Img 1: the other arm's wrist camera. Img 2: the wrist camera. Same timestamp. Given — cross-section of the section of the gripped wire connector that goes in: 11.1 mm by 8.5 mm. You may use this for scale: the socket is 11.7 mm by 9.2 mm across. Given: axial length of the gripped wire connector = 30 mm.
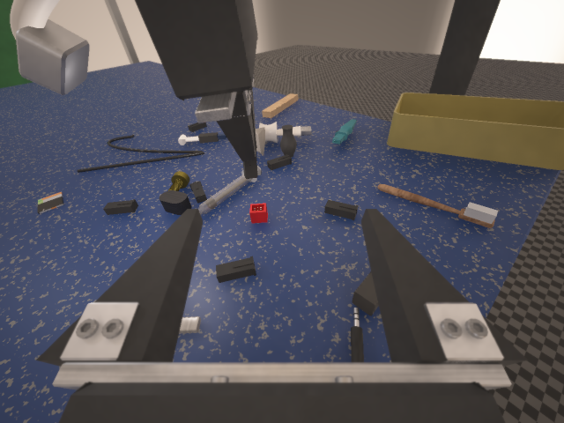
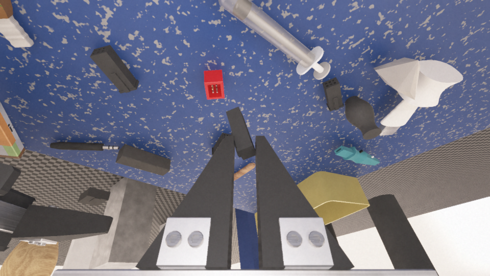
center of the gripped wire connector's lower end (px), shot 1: (250, 176)
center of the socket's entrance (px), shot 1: (258, 207)
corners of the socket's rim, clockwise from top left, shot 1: (252, 205), (264, 204), (263, 210), (251, 211)
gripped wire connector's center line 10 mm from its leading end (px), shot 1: (250, 166)
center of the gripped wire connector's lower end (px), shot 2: (234, 113)
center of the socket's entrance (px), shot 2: (214, 91)
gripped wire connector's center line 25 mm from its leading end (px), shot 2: (245, 146)
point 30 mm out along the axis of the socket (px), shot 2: (216, 121)
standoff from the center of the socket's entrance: 27.7 mm
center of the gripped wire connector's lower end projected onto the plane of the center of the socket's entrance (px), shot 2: (231, 86)
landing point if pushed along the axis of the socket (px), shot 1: (255, 200)

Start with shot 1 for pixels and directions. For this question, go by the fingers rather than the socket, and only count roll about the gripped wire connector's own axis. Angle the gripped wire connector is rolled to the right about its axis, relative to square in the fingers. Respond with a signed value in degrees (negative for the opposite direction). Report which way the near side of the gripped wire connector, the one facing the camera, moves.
16

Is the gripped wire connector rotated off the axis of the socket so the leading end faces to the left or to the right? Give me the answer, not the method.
left

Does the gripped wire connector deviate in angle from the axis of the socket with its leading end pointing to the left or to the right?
left

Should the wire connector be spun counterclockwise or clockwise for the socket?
Clockwise

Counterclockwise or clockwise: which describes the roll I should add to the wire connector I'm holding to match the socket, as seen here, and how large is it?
Clockwise, 17°.

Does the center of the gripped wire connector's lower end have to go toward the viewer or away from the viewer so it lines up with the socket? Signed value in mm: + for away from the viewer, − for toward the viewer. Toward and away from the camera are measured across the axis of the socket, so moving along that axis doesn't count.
-12.6

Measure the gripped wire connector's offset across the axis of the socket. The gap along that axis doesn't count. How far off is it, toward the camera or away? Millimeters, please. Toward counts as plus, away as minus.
-12.6 mm
